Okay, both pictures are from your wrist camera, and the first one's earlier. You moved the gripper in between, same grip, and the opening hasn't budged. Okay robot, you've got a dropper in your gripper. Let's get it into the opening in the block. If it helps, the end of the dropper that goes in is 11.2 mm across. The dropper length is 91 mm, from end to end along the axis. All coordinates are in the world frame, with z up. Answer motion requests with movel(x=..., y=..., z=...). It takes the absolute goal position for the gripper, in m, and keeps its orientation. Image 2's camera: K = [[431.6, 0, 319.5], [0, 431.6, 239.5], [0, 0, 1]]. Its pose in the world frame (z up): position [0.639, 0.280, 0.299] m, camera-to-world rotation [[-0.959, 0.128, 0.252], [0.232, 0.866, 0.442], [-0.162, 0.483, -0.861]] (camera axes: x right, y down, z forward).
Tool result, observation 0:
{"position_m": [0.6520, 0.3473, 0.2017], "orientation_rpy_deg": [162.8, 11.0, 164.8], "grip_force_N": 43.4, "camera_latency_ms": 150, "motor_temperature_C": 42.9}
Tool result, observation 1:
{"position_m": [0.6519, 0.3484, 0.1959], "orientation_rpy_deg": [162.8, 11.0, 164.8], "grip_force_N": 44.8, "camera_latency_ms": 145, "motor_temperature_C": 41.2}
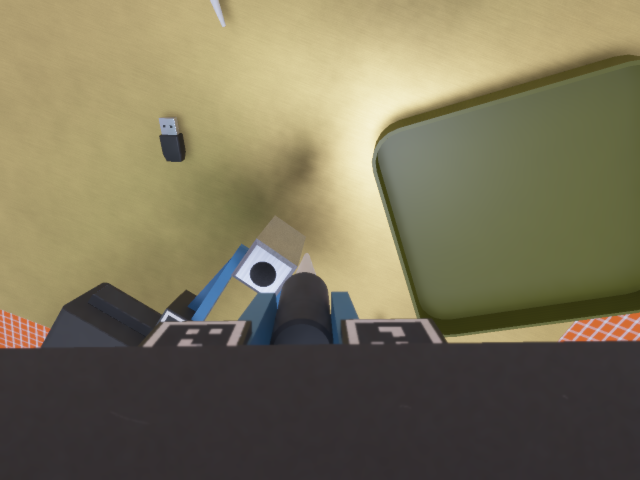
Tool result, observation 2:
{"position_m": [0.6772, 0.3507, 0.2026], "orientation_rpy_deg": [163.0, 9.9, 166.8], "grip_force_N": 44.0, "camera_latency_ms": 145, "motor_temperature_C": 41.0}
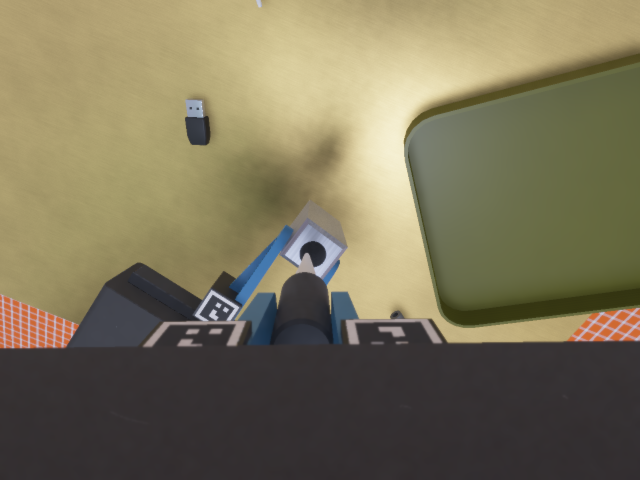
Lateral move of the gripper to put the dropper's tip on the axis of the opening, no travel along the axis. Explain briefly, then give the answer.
Now at [0.6772, 0.3507, 0.2026]
Move by [-0.0026, 0.0003, -0.0005]
x: 0.6772 - 0.0026 = 0.6746
y: 0.3507 + 0.0003 = 0.3510
z: 0.2026 - 0.0005 = 0.2021
Answer: movel(x=0.6746, y=0.3510, z=0.2021)
